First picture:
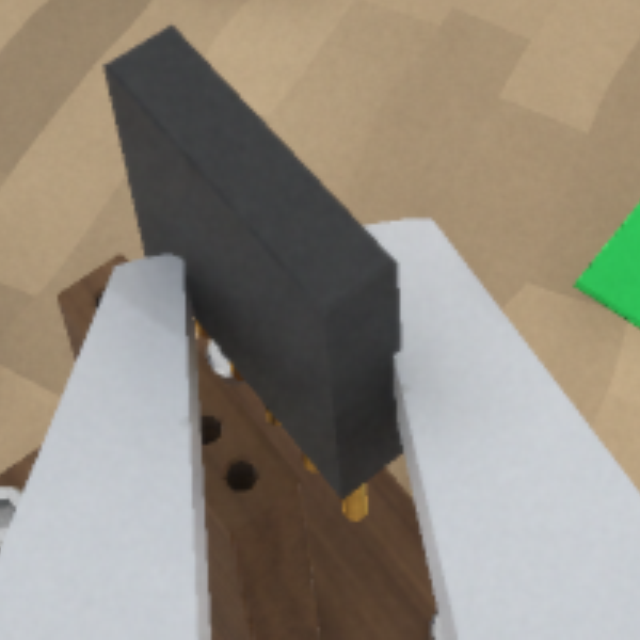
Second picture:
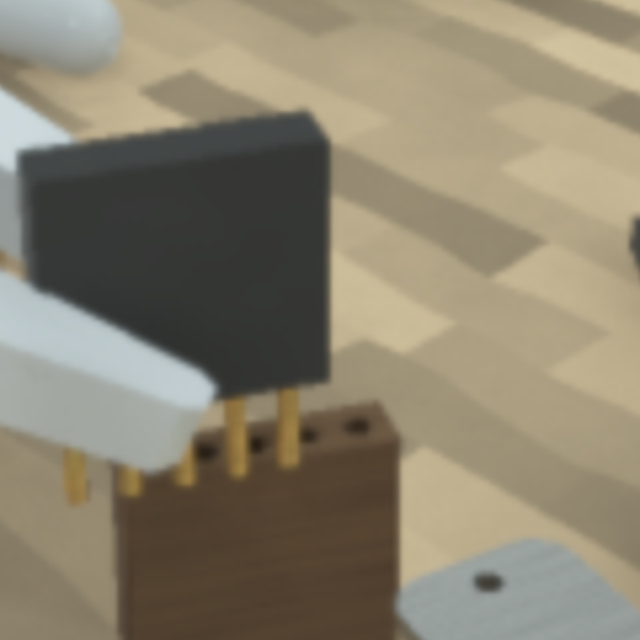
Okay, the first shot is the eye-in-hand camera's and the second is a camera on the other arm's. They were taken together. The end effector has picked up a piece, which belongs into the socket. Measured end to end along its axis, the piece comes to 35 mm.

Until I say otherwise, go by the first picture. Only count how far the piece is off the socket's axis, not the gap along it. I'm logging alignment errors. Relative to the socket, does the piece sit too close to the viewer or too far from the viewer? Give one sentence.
It sits too close to the viewer.
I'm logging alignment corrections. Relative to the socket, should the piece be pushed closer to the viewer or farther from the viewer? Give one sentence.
It should be pushed farther from the viewer.
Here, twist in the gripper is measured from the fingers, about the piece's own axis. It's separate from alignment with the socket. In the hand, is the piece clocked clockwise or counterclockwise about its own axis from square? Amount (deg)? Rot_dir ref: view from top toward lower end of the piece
Counterclockwise, 30.0 deg
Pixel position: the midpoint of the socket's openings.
(172,383)
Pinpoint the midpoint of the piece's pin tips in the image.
(278,414)
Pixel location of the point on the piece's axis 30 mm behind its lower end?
(247,199)
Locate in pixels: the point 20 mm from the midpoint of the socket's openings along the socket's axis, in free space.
(142,249)
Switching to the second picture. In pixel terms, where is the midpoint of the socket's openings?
(255,443)
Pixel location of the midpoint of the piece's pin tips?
(184,479)
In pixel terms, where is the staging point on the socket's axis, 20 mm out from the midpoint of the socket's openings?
(252,261)
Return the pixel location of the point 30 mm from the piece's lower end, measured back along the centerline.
(175,194)
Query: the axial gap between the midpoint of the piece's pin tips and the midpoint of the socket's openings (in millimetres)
1.0 mm
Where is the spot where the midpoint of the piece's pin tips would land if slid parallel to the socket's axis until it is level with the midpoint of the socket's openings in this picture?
(184,488)
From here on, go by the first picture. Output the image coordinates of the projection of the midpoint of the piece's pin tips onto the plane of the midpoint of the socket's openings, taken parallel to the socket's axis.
(279,420)
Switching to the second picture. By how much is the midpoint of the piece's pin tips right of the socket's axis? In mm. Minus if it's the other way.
-6.8
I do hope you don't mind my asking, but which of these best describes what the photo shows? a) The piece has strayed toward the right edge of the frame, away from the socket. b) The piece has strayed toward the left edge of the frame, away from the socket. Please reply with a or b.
b
